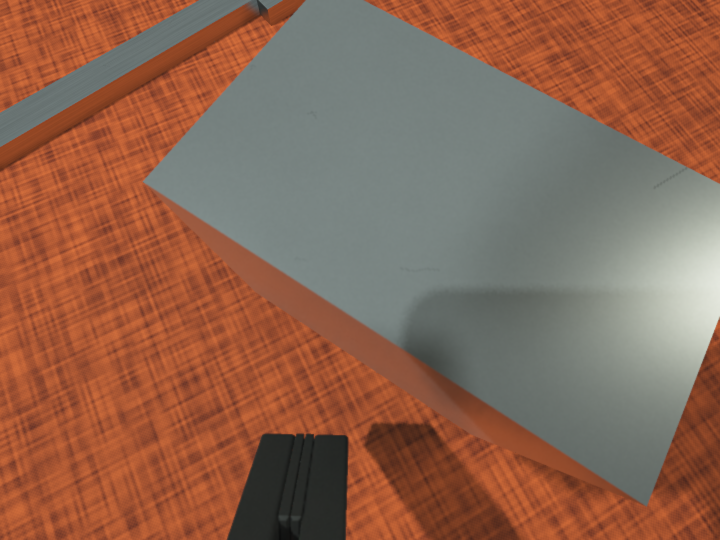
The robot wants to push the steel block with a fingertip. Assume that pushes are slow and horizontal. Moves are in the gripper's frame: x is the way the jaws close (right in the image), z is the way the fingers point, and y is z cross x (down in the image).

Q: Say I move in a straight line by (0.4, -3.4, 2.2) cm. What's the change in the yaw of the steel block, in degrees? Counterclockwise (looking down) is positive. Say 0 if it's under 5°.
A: -16

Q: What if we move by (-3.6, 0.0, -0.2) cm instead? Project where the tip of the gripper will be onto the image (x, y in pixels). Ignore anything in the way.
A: (143, 452)
